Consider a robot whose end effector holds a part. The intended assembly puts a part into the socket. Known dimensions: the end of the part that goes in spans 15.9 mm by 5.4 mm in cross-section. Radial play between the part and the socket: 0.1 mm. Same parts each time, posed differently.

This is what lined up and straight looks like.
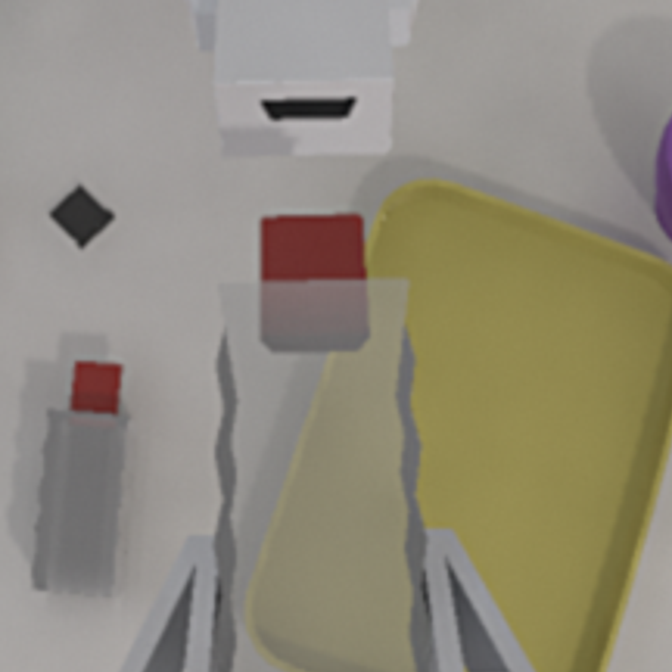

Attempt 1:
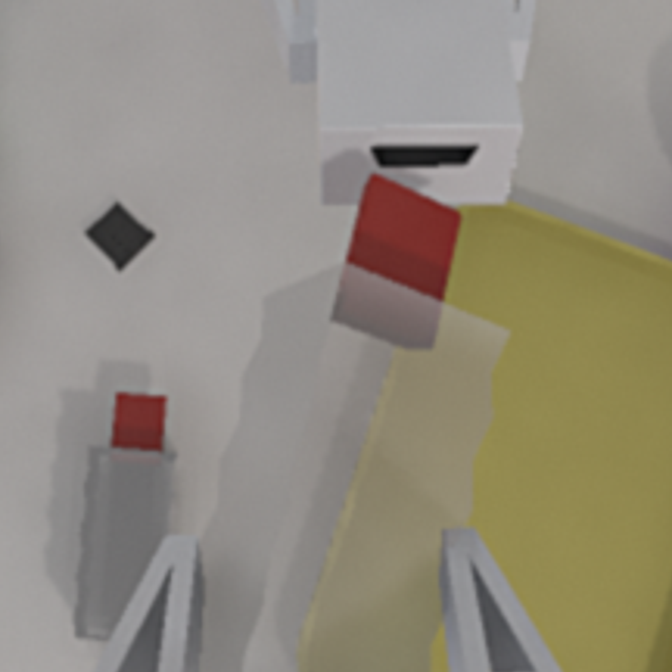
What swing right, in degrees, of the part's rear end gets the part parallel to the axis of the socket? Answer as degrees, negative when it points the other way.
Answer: 17
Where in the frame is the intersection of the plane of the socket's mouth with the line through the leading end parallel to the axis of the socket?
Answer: [406, 160]

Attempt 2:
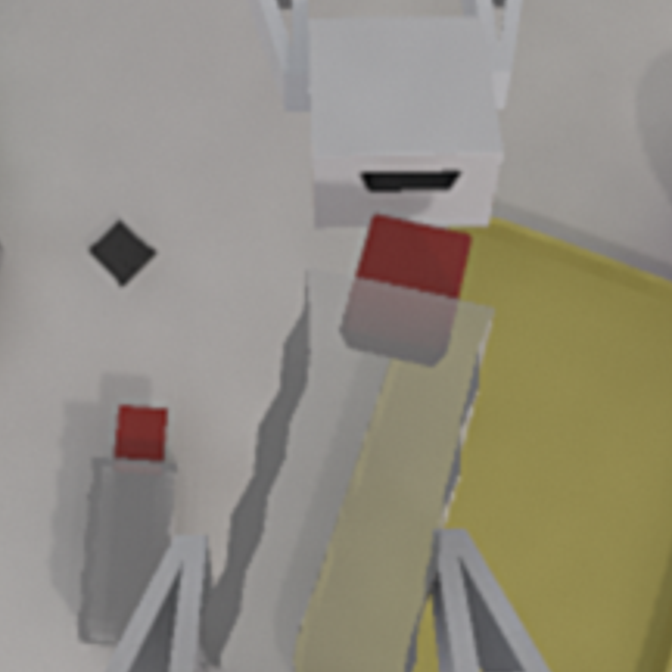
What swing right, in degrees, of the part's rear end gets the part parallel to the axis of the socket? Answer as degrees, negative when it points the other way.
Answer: 16
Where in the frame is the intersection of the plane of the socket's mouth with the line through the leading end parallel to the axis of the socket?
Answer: [417, 187]
